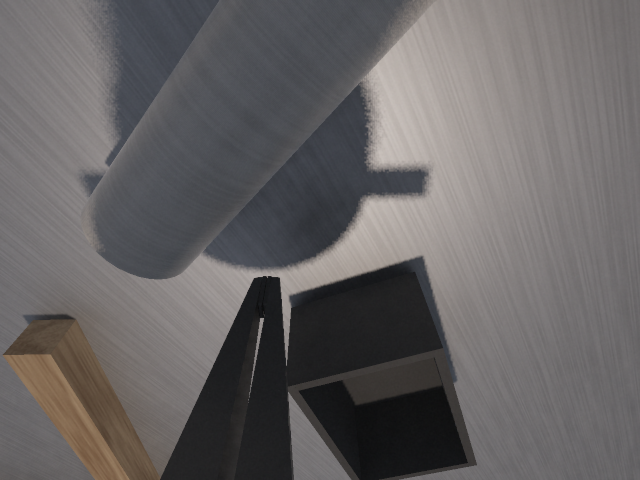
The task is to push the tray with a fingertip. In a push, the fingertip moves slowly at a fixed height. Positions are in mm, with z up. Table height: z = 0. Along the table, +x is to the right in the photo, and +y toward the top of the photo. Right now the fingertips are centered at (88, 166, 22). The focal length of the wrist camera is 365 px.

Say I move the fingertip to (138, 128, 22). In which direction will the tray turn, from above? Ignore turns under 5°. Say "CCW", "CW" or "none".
CW
